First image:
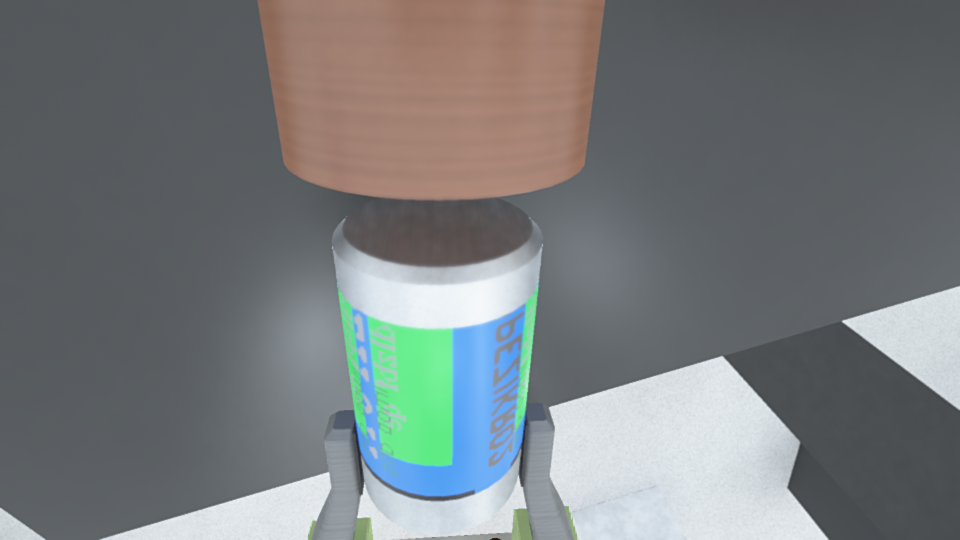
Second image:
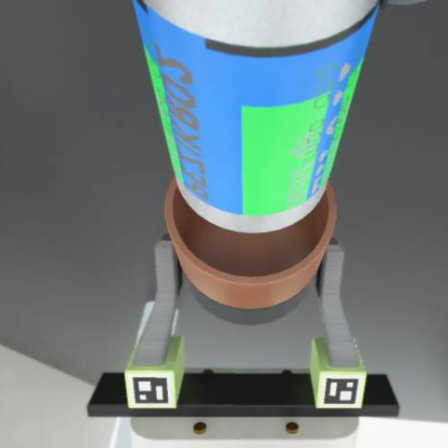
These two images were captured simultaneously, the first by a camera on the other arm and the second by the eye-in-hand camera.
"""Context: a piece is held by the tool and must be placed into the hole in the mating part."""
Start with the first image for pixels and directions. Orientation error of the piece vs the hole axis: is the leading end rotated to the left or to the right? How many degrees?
0 degrees
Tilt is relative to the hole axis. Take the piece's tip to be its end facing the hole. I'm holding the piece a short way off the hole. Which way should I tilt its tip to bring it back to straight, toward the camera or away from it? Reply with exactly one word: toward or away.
away
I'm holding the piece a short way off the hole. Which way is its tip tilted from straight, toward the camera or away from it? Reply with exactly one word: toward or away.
toward
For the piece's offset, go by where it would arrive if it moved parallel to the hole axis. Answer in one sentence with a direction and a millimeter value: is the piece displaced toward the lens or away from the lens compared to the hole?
It is displaced 2 mm away from the lens.
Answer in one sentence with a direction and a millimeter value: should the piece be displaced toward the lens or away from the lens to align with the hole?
It should be displaced 2 mm toward the lens.
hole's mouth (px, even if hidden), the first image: (437, 153)
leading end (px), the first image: (439, 221)
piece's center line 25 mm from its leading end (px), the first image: (440, 331)
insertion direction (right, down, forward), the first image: [0.03, -0.89, -0.45]
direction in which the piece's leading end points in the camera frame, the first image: [0.03, -0.87, -0.49]
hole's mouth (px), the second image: (251, 203)
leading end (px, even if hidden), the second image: (252, 170)
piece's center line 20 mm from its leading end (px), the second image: (253, 115)
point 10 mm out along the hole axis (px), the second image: (252, 184)
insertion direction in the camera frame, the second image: [-0.07, 0.39, 0.92]
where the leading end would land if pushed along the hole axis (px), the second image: (251, 196)
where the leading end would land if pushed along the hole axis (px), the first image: (438, 150)
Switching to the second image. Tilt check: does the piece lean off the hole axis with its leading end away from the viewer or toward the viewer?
toward
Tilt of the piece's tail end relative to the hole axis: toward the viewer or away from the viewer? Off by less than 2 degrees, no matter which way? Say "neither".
away
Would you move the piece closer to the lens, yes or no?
Yes
